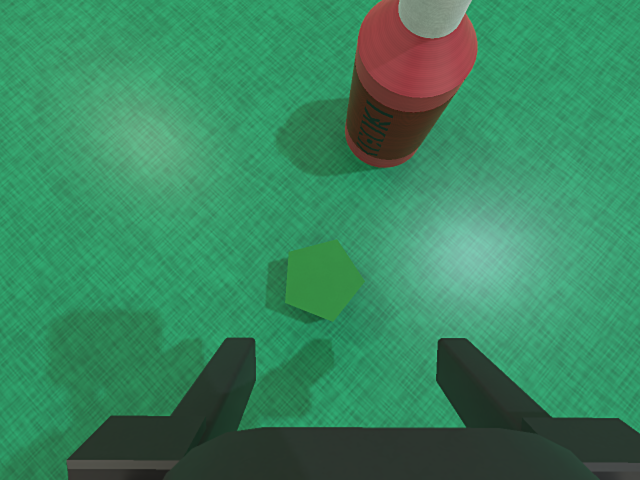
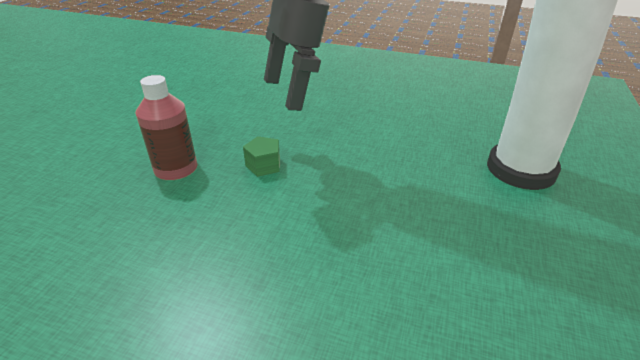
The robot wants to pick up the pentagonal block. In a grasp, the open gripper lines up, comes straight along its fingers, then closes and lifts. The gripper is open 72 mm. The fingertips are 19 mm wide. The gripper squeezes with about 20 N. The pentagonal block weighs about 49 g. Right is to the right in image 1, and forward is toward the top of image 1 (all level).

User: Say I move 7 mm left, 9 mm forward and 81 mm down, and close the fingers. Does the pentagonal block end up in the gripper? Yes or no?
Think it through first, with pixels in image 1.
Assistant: Open fingertips: (270, 318) and (381, 318)
Their height above the table: 15 mm
Way in: clear.
The fingers overlap it by 17 mm from their tips.
They meet a corner or a slope.
That's too steep for friction to hold.
Answer: No

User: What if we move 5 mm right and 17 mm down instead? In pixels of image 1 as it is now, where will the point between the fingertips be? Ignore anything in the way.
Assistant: (353, 351)

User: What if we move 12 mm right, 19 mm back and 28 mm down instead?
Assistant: (366, 388)

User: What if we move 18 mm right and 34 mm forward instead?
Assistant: (388, 273)

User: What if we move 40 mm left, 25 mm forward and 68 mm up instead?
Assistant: (180, 299)

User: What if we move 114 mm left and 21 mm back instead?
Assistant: (57, 413)

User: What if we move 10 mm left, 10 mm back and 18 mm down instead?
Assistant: (321, 374)

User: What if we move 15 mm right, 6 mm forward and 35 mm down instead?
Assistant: (370, 332)

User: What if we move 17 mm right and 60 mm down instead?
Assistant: (368, 338)
